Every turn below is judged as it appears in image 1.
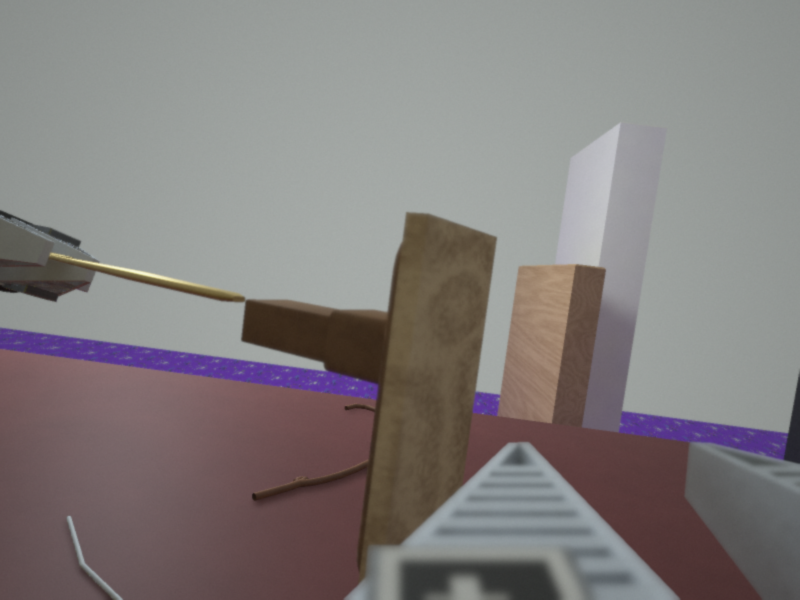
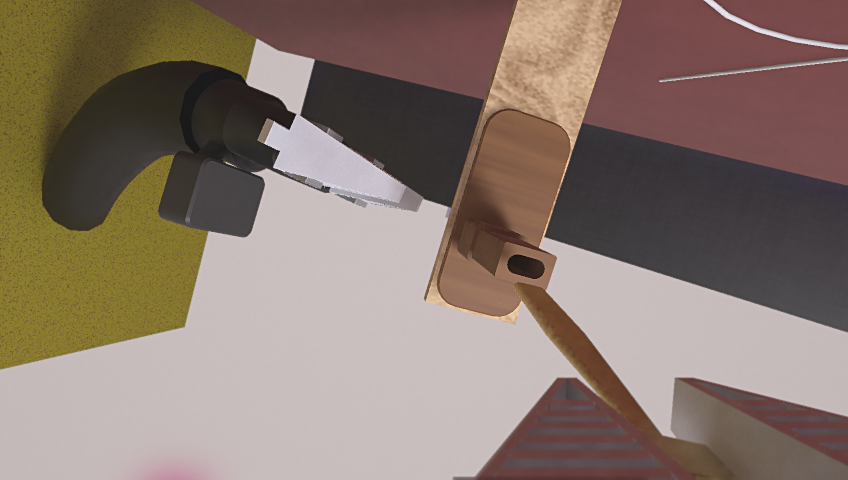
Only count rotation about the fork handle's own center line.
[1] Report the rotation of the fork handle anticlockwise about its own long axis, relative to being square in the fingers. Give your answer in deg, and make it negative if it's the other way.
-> 13
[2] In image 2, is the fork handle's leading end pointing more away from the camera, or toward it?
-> Away
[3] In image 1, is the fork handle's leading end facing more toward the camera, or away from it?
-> Toward
